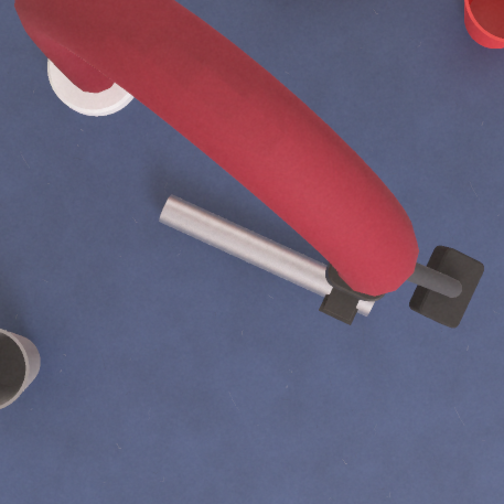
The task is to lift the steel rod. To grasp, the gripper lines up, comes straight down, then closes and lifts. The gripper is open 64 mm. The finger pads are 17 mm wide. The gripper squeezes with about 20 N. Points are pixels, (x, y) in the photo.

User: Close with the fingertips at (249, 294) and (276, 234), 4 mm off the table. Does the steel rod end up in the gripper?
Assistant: Yes
